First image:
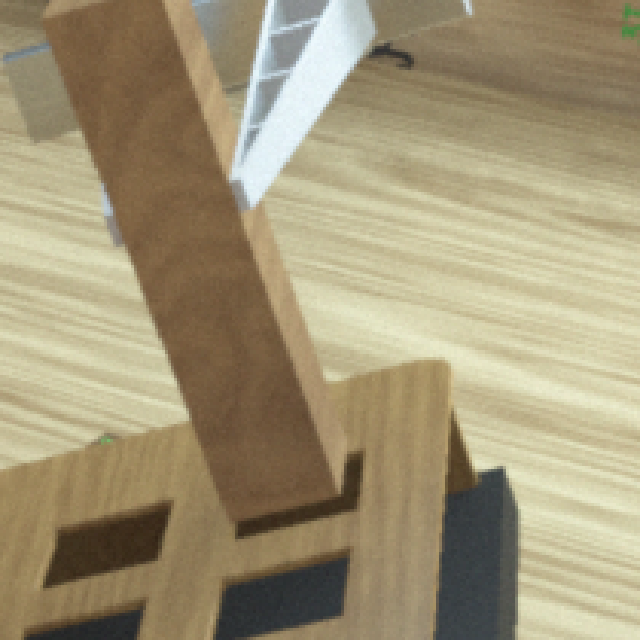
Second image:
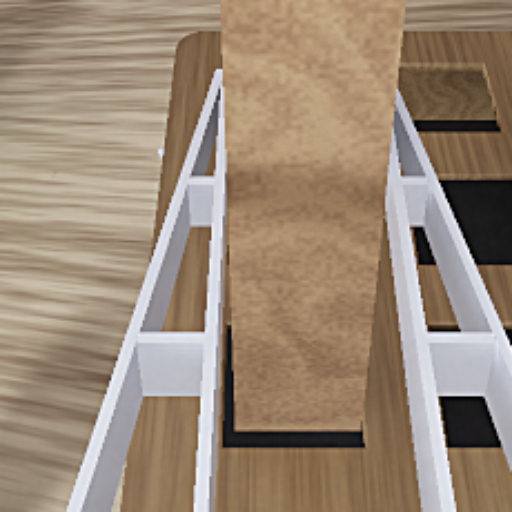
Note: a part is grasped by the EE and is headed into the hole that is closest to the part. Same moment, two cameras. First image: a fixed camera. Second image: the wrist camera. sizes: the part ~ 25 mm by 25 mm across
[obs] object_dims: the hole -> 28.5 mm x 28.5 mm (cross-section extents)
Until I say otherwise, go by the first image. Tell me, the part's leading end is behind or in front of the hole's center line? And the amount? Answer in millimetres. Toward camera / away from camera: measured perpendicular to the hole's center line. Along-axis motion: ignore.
0.5 mm behind
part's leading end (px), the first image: (289, 483)
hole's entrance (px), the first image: (297, 494)
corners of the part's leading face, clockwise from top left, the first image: (240, 470), (348, 443), (340, 495), (229, 523)
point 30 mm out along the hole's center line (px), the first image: (253, 374)
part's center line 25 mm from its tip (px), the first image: (252, 382)
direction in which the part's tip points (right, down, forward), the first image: [0.33, 0.87, 0.36]
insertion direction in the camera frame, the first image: [0.34, 0.87, 0.36]
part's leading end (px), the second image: (296, 374)
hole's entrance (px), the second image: (292, 381)
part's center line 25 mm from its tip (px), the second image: (299, 299)
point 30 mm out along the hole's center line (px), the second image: (294, 291)
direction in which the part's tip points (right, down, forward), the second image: [0.00, 0.81, 0.59]
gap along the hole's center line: 3.0 mm
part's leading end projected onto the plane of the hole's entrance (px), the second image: (296, 382)
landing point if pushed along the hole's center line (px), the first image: (293, 495)
